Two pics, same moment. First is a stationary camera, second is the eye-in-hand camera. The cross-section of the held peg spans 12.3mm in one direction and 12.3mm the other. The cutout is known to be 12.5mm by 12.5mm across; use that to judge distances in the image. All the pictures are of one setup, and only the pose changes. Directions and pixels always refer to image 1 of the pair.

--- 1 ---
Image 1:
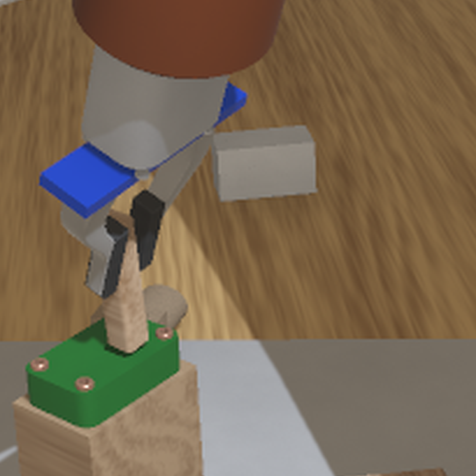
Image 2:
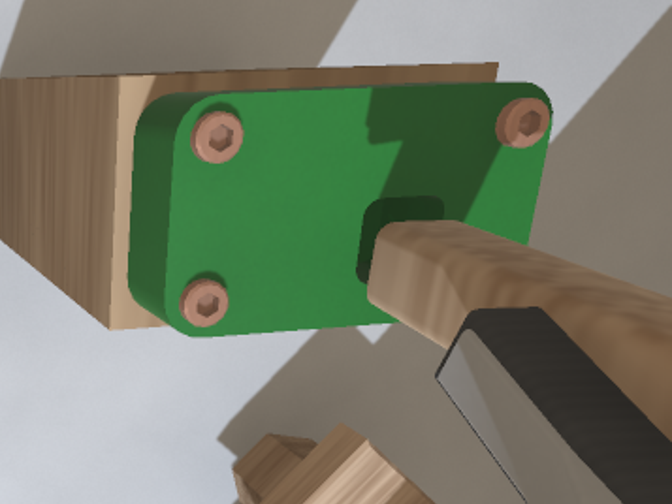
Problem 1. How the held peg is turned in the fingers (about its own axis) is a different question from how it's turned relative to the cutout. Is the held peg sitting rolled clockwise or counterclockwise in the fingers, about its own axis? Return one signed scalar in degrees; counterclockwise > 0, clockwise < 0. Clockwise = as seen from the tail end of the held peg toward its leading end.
0

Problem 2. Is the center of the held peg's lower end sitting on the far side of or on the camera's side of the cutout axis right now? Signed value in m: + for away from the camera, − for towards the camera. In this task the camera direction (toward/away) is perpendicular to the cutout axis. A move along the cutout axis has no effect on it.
-0.0018

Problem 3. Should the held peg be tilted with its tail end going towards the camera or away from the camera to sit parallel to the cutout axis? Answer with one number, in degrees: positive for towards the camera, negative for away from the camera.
-8

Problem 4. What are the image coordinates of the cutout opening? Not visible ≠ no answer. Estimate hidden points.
(124, 346)

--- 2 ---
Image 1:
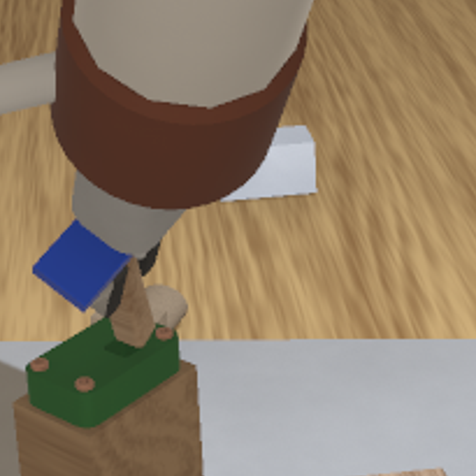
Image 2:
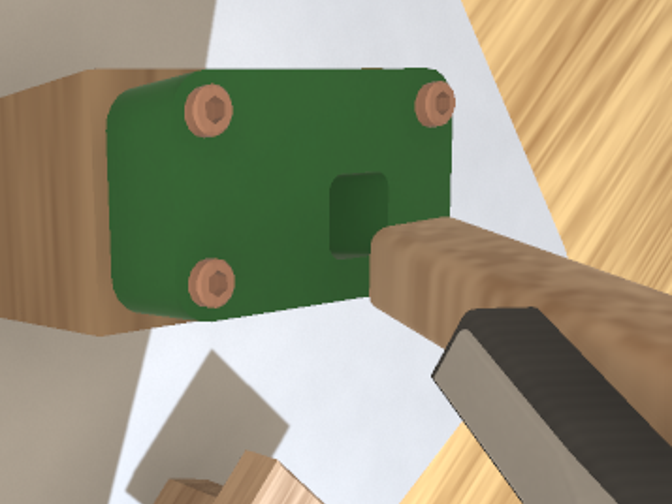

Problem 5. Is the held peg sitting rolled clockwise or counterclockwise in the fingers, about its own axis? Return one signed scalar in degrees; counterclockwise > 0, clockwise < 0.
8

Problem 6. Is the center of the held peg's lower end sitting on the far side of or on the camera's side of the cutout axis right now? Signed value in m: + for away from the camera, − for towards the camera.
-0.0049

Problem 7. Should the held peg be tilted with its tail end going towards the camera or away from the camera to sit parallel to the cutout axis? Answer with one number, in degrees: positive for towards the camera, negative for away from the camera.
-26

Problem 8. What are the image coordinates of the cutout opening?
(124, 346)

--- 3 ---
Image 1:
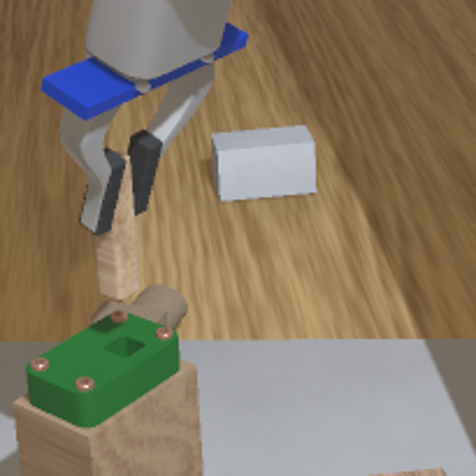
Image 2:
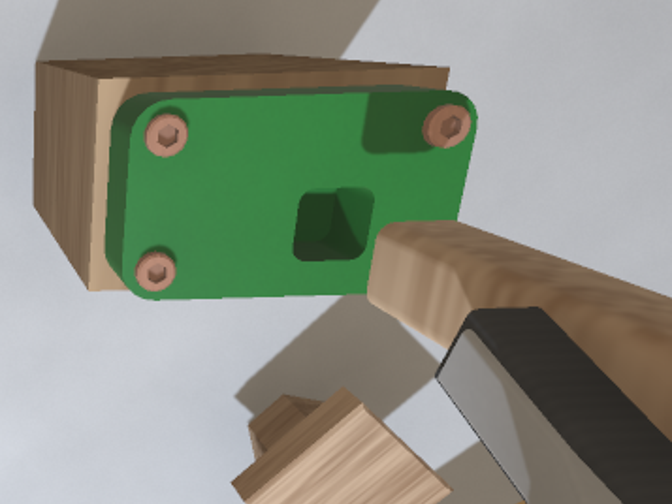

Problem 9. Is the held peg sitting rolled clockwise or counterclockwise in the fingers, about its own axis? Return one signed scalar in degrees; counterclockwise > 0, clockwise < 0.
0

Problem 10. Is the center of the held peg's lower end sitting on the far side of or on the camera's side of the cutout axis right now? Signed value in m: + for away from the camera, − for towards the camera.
0.0000

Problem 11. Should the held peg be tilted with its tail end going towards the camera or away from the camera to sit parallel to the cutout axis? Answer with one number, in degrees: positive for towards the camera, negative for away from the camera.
0

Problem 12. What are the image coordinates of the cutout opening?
(124, 346)

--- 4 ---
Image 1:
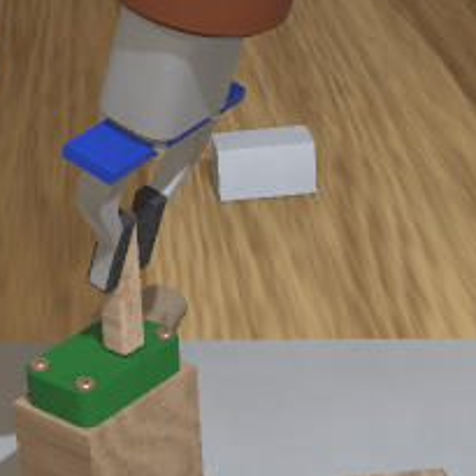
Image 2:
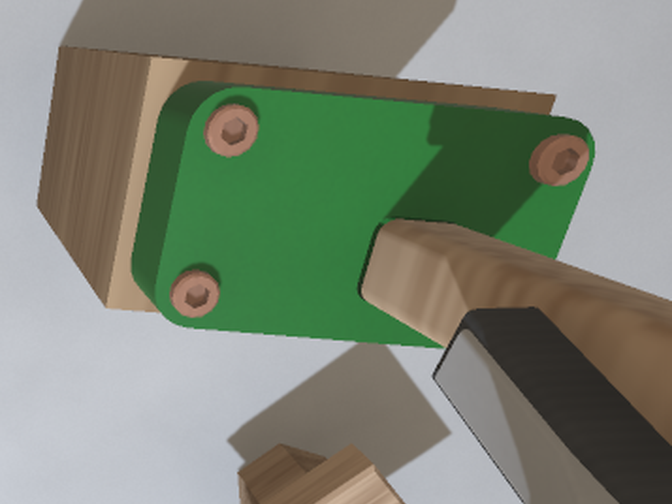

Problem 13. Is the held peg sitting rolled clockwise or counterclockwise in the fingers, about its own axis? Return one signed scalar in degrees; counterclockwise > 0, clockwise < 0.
-7

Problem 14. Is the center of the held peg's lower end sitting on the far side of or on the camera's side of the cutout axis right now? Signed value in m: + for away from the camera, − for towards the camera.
-0.0001

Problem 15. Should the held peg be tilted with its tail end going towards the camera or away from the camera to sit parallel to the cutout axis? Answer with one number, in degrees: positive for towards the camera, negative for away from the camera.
1

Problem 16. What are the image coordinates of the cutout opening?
(124, 346)

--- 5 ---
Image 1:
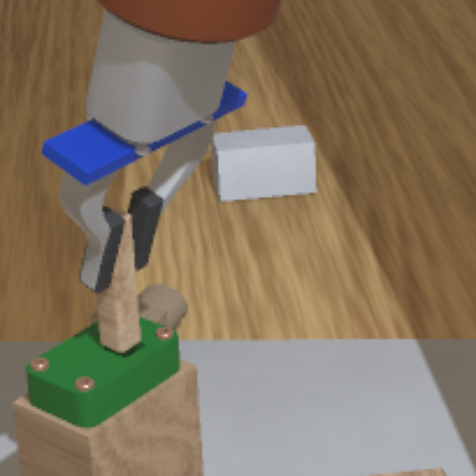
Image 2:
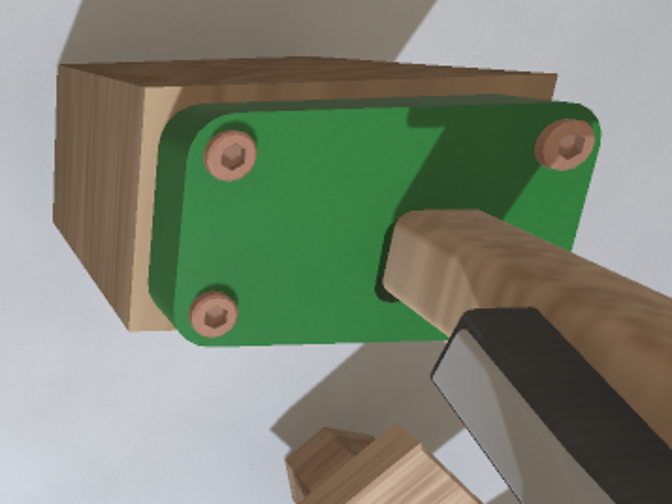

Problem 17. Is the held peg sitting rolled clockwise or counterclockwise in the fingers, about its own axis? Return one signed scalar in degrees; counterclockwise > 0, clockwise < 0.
0

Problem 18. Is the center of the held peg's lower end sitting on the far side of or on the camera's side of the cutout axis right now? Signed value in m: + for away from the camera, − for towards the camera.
0.0012

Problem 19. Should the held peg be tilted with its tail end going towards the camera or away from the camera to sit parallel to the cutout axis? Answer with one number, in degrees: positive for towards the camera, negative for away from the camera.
-5

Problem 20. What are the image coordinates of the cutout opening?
(124, 346)
